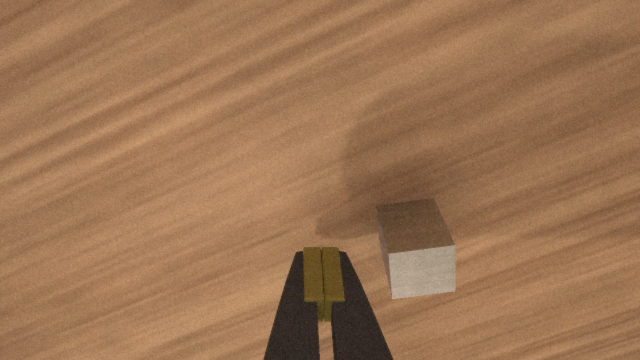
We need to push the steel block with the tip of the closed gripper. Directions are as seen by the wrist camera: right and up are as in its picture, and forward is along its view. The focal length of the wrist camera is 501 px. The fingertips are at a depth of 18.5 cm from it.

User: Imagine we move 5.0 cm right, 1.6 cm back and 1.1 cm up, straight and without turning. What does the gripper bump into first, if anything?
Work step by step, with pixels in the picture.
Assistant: Path of the gripper's tip: (320, 257) to (467, 230)
Height above the table: 1.5 cm to 2.5 cm
After 1.2 cm, a finger hits the steel block at (389, 267).
Answer: The steel block

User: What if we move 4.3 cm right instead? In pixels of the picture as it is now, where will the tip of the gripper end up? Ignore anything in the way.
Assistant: (436, 258)

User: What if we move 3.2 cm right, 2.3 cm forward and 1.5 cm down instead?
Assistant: (396, 284)
